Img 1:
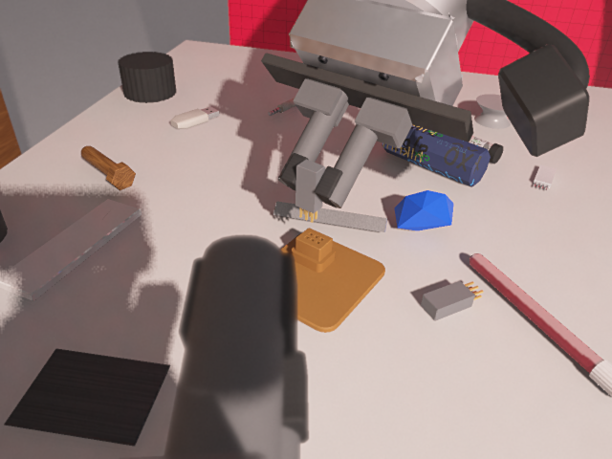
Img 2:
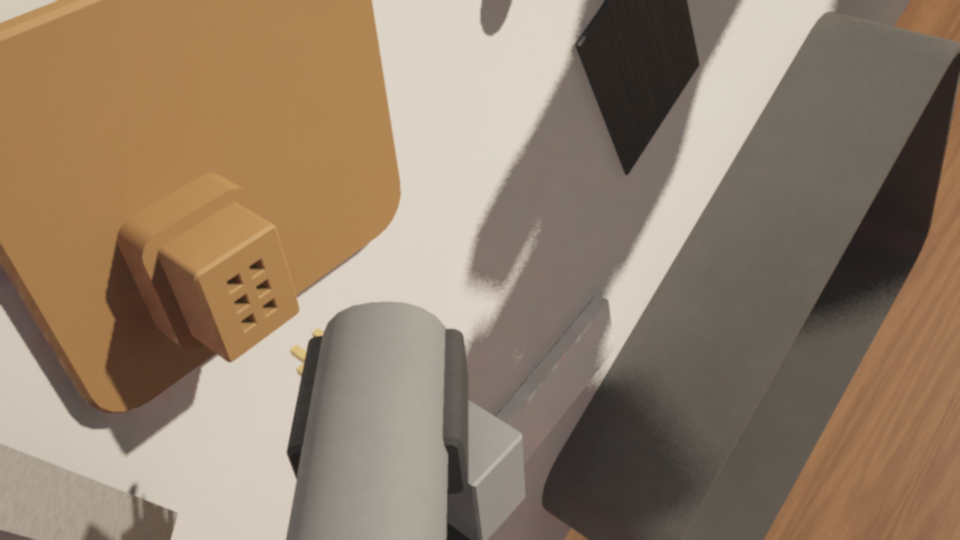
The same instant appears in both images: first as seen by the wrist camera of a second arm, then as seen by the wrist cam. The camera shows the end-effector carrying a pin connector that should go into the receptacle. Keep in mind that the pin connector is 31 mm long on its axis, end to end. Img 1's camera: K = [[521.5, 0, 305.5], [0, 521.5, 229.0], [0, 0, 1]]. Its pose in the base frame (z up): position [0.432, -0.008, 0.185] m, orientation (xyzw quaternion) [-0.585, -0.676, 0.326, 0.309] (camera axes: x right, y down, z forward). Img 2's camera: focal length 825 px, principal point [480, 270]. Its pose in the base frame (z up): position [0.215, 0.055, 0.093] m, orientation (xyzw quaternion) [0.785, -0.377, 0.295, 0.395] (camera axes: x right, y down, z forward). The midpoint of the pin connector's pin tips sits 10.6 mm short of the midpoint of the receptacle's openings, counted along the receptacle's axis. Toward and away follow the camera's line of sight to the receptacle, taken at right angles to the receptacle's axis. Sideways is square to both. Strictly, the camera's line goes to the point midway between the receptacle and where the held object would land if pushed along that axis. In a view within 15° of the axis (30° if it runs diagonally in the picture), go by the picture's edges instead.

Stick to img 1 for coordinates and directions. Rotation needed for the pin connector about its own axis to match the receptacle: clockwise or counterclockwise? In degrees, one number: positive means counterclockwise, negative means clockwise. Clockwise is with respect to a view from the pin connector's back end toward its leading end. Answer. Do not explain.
0
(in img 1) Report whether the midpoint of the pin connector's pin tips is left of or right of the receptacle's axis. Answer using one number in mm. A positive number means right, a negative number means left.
-3.7
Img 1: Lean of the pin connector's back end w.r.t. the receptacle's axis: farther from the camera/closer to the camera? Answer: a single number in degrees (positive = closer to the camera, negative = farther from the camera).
0
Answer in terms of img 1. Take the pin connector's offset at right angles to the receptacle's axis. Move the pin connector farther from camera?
No
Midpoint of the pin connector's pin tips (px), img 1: [308, 217]
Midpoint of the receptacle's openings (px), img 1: [314, 238]
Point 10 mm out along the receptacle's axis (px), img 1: [315, 222]
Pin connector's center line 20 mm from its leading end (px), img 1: [310, 185]
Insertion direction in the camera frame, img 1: [-0.04, 0.80, 0.60]
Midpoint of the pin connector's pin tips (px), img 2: [310, 360]
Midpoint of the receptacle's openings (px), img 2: [252, 296]
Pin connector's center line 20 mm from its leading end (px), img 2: [426, 439]
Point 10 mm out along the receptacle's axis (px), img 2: [303, 329]
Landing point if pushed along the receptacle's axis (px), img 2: [258, 324]
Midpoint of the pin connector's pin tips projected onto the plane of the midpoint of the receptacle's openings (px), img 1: [307, 234]
